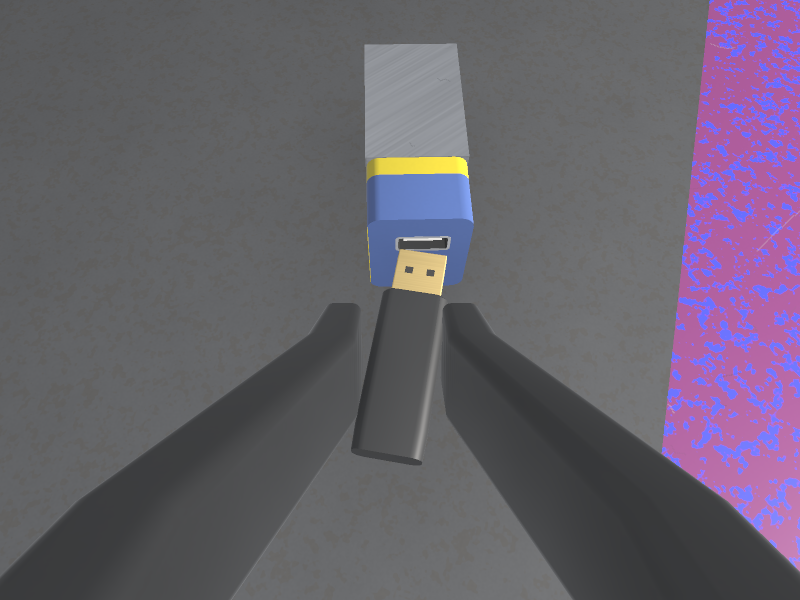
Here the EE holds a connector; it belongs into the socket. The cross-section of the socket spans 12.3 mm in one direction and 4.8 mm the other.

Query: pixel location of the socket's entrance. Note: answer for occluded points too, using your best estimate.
[422, 243]

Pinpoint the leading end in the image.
[423, 256]

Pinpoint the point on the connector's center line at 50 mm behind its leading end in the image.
[386, 454]

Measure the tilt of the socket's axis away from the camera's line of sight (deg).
57°

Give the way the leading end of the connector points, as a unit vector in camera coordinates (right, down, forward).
[0.17, -0.88, 0.44]

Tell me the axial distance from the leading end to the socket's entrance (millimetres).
2.5 mm

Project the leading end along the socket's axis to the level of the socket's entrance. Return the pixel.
[422, 247]

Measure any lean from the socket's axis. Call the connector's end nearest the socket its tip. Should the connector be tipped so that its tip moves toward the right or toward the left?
Its tip should move toward the left.

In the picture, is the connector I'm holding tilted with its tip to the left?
No

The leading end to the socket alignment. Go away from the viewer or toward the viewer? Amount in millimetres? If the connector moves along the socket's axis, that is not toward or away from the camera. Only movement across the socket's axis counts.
Toward, 2.0 mm

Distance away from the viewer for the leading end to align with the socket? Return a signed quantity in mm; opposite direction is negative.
-2.0
